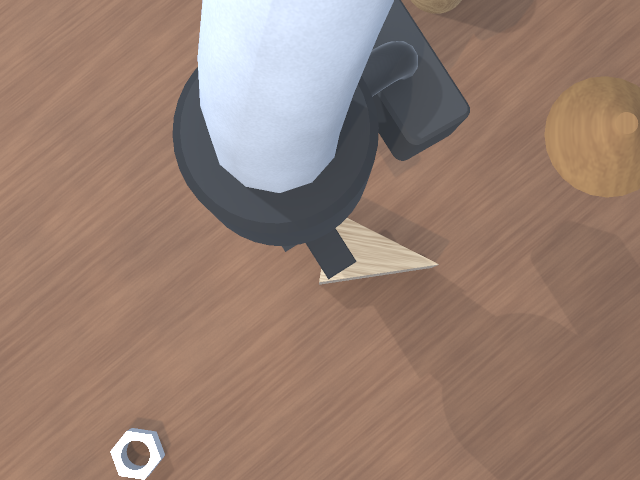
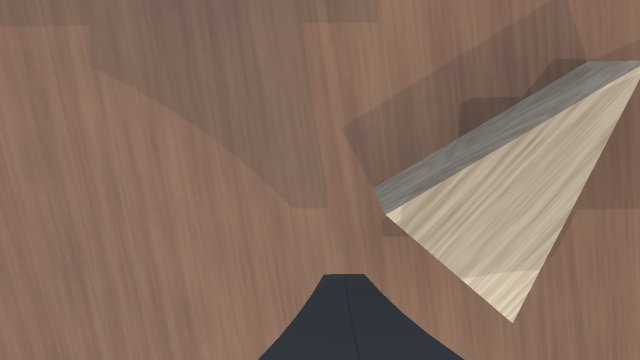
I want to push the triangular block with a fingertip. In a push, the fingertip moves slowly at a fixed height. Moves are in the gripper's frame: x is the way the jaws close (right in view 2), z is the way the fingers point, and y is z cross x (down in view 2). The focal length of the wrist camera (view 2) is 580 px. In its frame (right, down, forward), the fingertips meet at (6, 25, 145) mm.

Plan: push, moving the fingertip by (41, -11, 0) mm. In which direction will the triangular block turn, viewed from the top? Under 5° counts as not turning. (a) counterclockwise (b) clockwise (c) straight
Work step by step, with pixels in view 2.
The push goes from (343, 281) to (507, 238).
In view 2, it goes mostly right.
The center of mass is at (494, 190). Projected to the push's height, it's at (507, 199).
The push's line passes below the center of mass.
Pushing right, below the center of mass, turns it counterclockwise.
Answer: a
